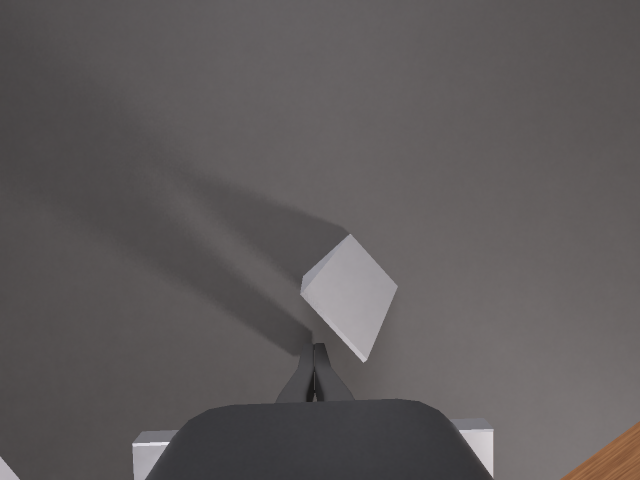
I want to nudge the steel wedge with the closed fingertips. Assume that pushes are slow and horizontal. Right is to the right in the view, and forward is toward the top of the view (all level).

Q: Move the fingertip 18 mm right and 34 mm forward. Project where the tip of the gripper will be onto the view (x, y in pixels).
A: [347, 293]

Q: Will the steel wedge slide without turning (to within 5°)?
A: No
